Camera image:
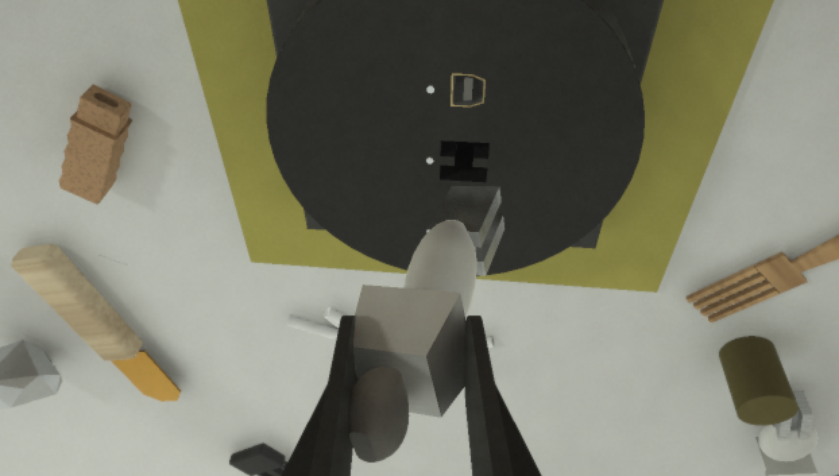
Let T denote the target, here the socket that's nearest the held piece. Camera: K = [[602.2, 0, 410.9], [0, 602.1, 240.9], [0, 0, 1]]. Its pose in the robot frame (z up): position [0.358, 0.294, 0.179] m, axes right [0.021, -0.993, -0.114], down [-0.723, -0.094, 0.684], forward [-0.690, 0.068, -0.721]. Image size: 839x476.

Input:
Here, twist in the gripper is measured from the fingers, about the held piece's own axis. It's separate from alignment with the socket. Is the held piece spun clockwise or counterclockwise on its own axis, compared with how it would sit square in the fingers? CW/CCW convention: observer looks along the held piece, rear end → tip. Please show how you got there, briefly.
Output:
Across its tip, its midline runs from [457, 205] to [501, 206]
Square in the fingers, that would run from [456, 201] to [501, 210]
So it's rolled about 12° counterclockwise
Answer: counterclockwise

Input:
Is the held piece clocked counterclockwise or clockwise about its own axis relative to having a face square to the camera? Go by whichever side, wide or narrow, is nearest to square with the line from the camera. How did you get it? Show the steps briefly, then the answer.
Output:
Across its tip, its midline runs from [457, 205] to [501, 206]
Square to the camera, that would run from [458, 196] to [500, 216]
So it's rolled about 29° counterclockwise
Answer: counterclockwise

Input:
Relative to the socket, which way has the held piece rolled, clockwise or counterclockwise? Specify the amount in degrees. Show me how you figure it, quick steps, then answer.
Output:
Across its tip, its midline runs from [457, 205] to [501, 206]
Matched to the socket, that would run from [456, 201] to [501, 210]
So it's rolled about 12° counterclockwise
Answer: counterclockwise, 12°

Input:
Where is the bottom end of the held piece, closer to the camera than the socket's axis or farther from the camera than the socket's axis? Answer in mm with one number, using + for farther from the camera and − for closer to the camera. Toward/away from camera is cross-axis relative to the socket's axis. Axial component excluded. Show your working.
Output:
Tip at [479, 206], socket at [463, 162]
Gap along the axis ≈ 19.3 mm
Pushed straight in, it lands at [481, 161]
Its miss has a component of 1.2 px closer to the camera
Scale that way ≈ 2.93 px/mm
Offset = 1.2 / 2.93 = 0.4 mm
Answer: -0.4

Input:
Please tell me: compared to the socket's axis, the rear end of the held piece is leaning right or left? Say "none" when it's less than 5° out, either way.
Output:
left

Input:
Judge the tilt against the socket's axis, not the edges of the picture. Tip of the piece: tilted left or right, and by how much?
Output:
Right by 13°

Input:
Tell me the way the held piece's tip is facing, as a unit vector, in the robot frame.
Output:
[-0.09, -0.23, -0.97]

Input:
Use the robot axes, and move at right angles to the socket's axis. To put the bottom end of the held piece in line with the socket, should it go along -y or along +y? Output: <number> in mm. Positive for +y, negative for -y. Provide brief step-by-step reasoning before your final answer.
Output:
Move right ≈ -4.8 mm, along [0.04, -1.00, 0.00]
Move farther from the camera ≈ 0.4 mm, along [-1.00, -0.04, 0.00]
y: -4.8 × -1.0 + 0.4 × -0.04 = 4.8 mm
Answer: 4.8

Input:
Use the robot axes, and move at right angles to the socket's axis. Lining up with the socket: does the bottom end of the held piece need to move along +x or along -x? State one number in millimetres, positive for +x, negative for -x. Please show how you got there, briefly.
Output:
Move right ≈ -4.8 mm, along [0.04, -1.00, 0.00]
Move farther from the camera ≈ 0.4 mm, along [-1.00, -0.04, 0.00]
x: -4.8 × 0.04 + 0.4 × -1.0 = -0.6 mm
Answer: -0.6

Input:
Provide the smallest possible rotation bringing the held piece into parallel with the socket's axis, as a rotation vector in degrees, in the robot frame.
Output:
[14, -5, 0]

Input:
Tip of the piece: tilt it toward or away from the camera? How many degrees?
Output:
Toward, 6°

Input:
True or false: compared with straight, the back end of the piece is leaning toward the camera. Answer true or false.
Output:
true
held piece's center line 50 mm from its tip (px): [413, 343]
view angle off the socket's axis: 36°
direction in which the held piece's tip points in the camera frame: [0.34, -0.58, 0.74]
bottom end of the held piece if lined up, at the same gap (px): [460, 206]
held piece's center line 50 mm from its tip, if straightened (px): [470, 369]
